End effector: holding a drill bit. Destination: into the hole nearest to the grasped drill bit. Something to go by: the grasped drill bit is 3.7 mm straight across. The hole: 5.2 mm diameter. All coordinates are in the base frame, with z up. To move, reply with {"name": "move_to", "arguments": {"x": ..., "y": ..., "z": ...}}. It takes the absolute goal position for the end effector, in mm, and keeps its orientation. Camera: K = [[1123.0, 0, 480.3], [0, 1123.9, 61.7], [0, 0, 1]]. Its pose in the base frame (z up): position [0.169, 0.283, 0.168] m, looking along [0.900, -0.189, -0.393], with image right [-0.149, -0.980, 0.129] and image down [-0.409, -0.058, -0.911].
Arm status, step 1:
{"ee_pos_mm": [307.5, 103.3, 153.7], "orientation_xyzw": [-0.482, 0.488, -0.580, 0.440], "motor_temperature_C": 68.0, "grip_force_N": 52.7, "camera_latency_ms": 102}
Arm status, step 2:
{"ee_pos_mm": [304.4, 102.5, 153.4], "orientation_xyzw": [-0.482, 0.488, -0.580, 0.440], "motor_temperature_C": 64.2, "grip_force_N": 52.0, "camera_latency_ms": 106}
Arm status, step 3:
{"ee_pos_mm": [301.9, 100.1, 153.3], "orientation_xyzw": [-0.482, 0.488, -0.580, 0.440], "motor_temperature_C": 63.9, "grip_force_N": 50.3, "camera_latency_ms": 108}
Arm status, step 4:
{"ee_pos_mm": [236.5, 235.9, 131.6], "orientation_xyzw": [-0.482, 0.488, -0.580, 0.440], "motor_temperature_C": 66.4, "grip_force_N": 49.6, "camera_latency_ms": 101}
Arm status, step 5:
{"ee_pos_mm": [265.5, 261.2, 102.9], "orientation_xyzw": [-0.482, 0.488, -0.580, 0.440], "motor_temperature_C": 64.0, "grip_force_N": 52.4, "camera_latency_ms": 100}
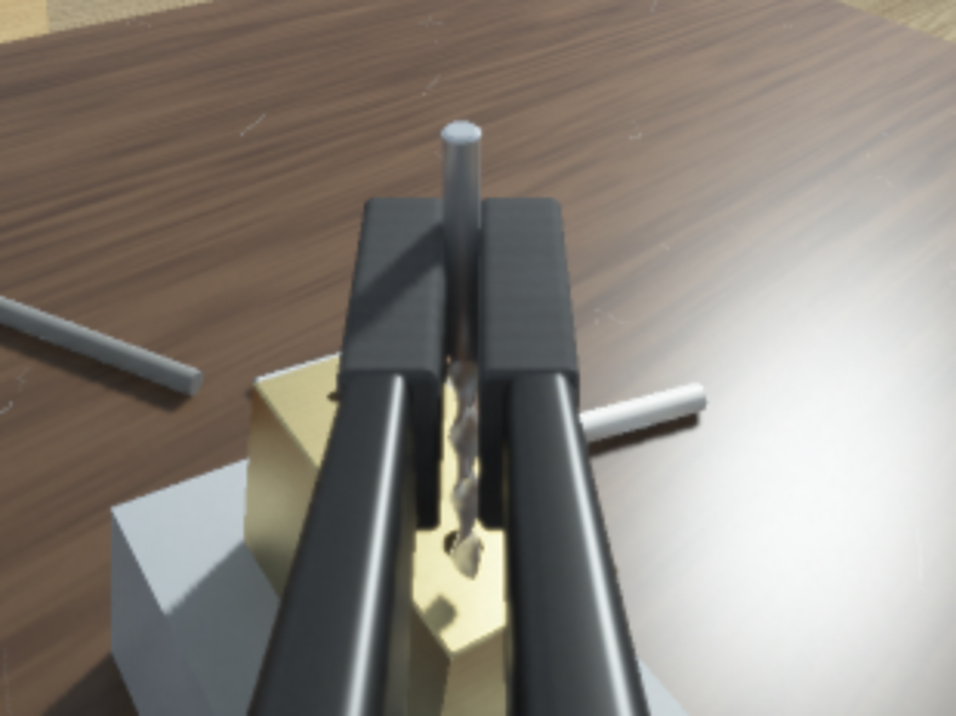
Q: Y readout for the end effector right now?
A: 261.2 mm
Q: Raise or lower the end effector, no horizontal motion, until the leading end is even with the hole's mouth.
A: {"name": "move_to", "arguments": {"x": 265.5, "y": 261.2, "z": 100.4}}
